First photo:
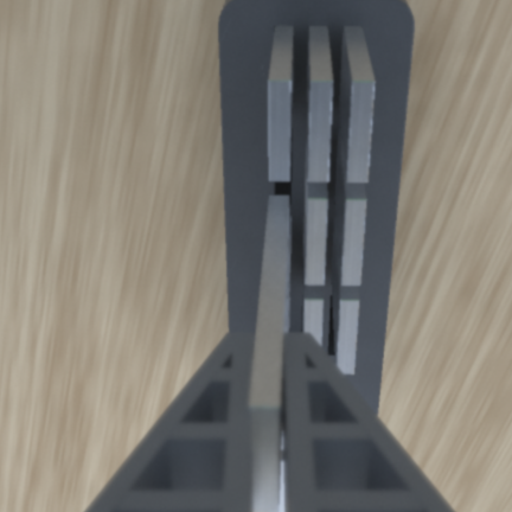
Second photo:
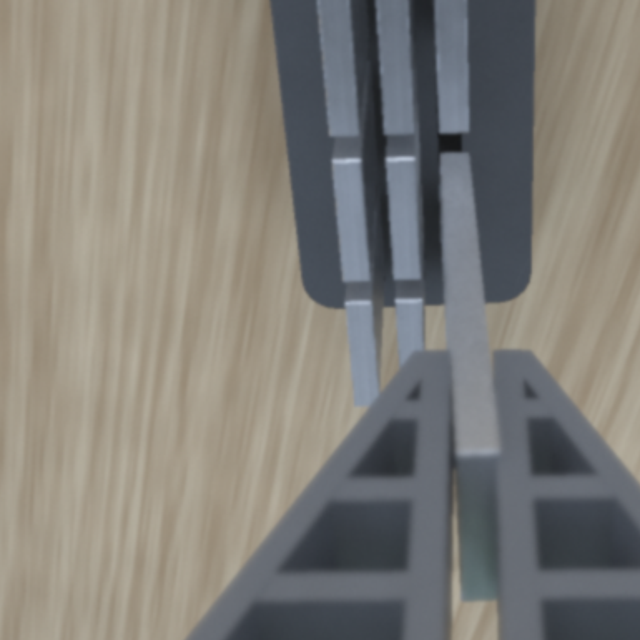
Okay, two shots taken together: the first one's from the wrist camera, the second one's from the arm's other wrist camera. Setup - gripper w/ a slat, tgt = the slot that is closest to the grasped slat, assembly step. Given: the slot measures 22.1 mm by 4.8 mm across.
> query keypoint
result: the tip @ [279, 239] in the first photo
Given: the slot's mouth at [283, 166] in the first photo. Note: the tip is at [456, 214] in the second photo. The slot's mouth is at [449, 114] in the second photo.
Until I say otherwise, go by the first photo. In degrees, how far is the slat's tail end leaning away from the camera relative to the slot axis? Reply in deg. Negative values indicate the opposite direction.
0
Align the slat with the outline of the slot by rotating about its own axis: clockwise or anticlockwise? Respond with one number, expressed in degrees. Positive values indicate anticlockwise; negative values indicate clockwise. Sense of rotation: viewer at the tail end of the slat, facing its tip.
0
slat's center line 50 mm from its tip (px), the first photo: [270, 370]
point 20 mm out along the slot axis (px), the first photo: [281, 197]
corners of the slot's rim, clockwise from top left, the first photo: [274, 127], [292, 127], [291, 204], [274, 204]
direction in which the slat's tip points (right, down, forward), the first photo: [0.04, -0.55, 0.84]
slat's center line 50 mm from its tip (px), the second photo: [469, 400]
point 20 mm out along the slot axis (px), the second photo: [452, 157]
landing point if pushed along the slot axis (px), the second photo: [449, 114]
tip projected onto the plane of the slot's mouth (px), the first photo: [283, 166]
